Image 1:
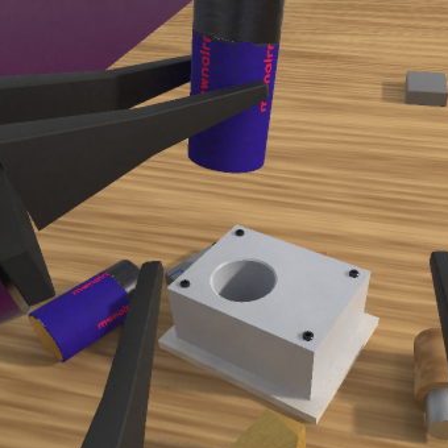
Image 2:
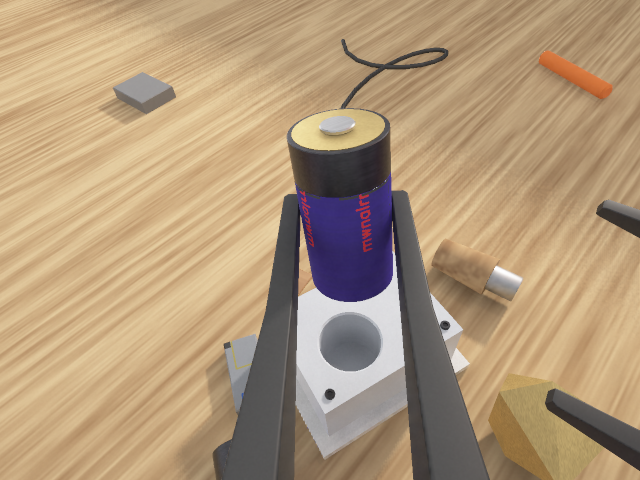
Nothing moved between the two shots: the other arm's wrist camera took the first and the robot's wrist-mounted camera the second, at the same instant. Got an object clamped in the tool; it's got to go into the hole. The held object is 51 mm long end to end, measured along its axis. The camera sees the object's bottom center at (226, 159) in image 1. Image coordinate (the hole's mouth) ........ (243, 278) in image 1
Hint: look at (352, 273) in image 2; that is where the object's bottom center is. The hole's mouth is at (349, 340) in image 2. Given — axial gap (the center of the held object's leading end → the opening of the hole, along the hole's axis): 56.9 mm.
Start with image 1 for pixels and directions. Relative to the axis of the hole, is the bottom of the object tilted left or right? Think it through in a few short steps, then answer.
Bottom at (226, 159)
30 mm back along its center line: (234, 62)
If it were straight, that would be at (219, 65)
The difference has a component of 15.1 px right
At about 3.32 px/mm, that's 15.1 / 3.32 = 4.5 mm
Its upper end leans asin(4.5 / 30) = 9° that way, so its bottom points left
So: Left
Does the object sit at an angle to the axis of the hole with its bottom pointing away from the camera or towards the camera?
Towards
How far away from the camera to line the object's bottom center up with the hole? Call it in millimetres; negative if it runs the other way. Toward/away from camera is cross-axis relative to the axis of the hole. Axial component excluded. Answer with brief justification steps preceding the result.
Image 1: bottom at (226, 159), hole at (243, 278)
Image 2: bottom at (352, 273), hole at (349, 340)
Let g be the gap along the axis, d the offset away from image 1's camera, and s the offset to the right in image 1
s ≈ -3.7 mm
In image 1 it looks 41.0 mm out along the axis: 0.76 g + 0.65 d + 0.01 s = 41.0
In image 2 it looks 1.4 mm across the axis (right is positive): -0.92 d + 0.4 s = 1.4
Solving: g = 56.7 mm, d = -3.1 mm
So: 3.1
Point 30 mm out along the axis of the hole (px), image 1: (240, 219)
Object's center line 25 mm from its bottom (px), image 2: (345, 209)
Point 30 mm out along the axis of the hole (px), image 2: (348, 304)
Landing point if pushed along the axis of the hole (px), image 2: (353, 350)
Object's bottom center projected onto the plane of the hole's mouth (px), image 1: (235, 284)
